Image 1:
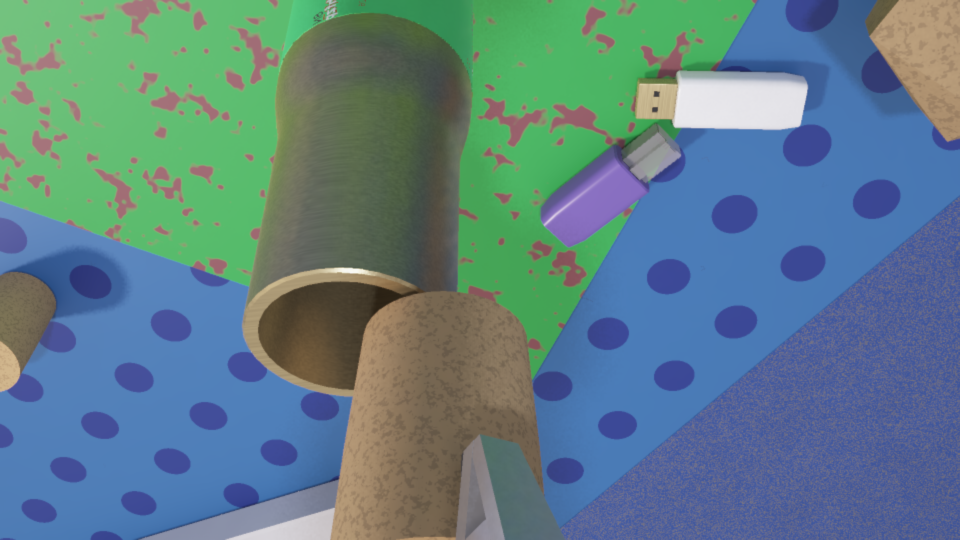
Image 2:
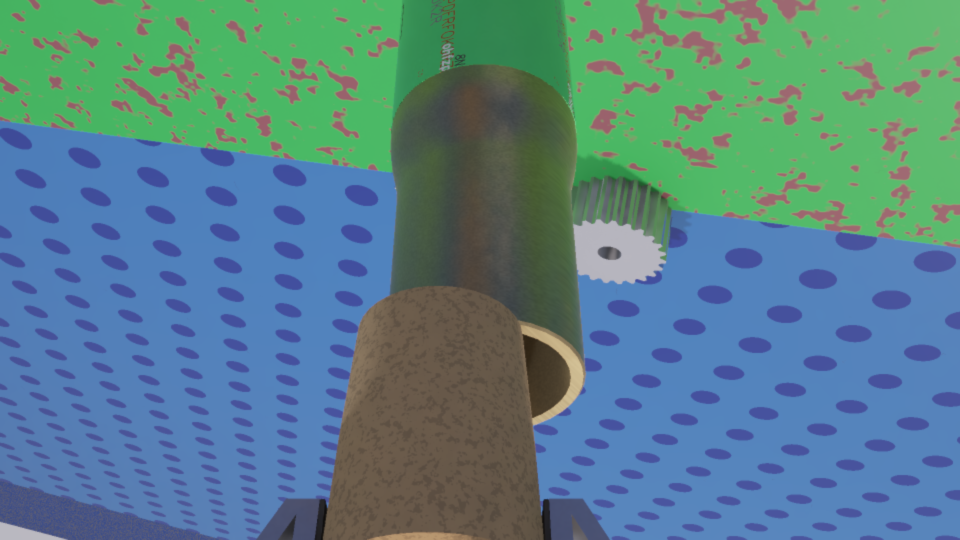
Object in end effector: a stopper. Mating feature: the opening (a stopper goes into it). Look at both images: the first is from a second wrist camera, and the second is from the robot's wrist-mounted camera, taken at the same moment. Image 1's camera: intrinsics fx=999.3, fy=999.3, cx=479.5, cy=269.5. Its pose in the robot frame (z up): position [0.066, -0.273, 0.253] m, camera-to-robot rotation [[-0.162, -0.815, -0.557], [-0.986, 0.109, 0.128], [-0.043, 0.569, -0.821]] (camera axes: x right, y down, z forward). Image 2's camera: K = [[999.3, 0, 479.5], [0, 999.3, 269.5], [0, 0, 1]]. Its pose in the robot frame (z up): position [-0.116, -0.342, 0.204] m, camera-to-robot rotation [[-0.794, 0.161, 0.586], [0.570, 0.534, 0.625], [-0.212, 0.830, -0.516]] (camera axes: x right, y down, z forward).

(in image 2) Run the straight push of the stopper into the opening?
Not yet. Move the stopper 7 mm to the right and 13 mm further from the camera. Then slide it straight in.
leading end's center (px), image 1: (445, 342)
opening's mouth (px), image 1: (349, 339)
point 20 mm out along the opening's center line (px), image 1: (337, 458)
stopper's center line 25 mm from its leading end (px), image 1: (441, 496)
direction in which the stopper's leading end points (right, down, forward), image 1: [0.00, -0.76, 0.65]
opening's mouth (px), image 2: (484, 381)
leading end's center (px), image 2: (440, 338)
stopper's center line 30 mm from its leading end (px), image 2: (434, 528)
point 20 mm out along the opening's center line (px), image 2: (485, 496)
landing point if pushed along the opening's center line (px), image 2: (440, 332)
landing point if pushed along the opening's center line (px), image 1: (445, 337)
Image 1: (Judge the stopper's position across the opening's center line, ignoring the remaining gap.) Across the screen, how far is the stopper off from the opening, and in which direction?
14 mm to the right
